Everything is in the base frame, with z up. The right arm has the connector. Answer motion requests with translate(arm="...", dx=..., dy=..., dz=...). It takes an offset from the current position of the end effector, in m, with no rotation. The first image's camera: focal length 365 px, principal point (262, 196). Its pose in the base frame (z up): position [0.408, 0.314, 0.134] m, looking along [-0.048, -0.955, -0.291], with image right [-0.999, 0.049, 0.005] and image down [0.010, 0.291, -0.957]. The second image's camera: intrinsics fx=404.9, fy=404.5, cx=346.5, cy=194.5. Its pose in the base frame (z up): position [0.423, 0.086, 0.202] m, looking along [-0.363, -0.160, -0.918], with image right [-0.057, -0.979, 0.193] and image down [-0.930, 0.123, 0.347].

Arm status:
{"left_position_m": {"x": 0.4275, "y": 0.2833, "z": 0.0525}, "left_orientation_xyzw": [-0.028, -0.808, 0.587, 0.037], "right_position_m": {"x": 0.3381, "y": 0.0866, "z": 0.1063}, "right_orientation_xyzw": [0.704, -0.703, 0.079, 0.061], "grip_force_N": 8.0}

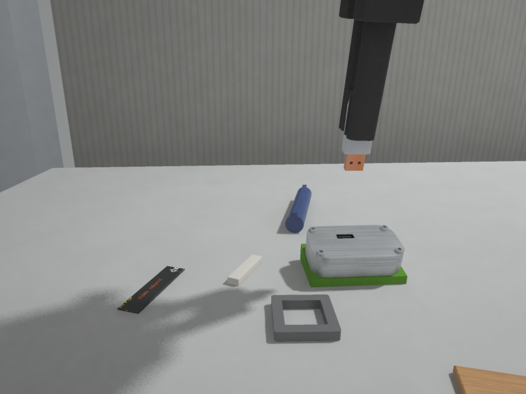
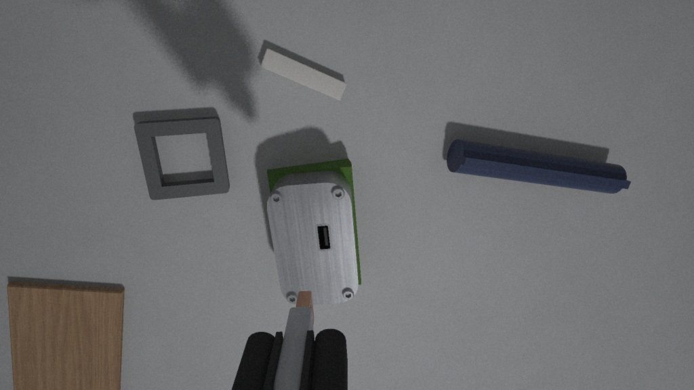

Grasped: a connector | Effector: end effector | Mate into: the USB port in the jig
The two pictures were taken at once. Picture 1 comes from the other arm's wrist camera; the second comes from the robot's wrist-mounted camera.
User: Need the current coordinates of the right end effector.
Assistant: {"x": 0.3381, "y": 0.0866, "z": 0.1063}

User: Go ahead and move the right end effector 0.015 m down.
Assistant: translate(arm="right", dx=0.0000, dy=0.0000, dz=-0.0150)

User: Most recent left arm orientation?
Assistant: [-0.028, -0.808, 0.587, 0.037]

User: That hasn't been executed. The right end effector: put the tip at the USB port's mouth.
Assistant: translate(arm="right", dx=-0.0022, dy=-0.0137, dz=-0.0536)
